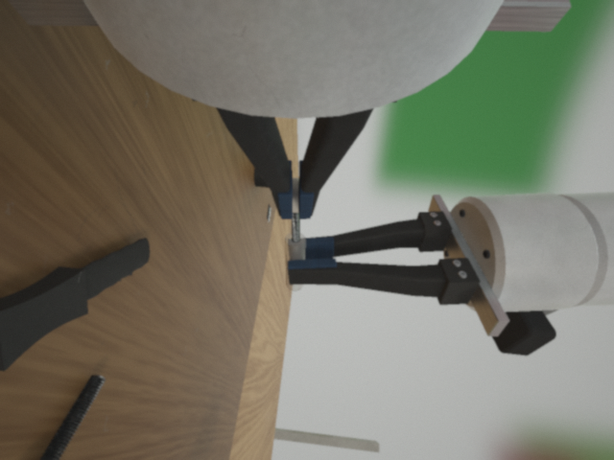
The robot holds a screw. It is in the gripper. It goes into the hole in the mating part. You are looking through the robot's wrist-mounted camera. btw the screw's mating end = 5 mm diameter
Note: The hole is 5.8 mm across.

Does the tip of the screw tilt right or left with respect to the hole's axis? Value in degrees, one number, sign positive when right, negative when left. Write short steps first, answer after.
Tip at [295, 238]
30 mm back along its center line: [295, 196]
If it were straight, that would be at [296, 196]
The difference has a component of 0.6 px left
At about 2.0 px/mm, that's 0.6 / 2.0 = 0.3 mm
Its tail end leans asin(0.3 / 30) = 1° that way, so its tip points right
Answer: 1
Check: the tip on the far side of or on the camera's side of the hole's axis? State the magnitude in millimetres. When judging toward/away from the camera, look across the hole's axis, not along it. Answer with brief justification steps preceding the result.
Tip at [295, 238], hole at [295, 238]
Gap along the axis ≈ 4.8 mm
Pushed straight in, it lands at [295, 244]
Its miss has a component of 5.9 px towards the camera
Scale that way ≈ 1.24 px/mm
Offset = 5.9 / 1.24 = 4.8 mm
Answer: 4.8 mm to the camera's side
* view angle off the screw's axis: 44 degrees
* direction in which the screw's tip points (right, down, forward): [-0.02, 0.73, 0.68]
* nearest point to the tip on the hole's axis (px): [295, 232]
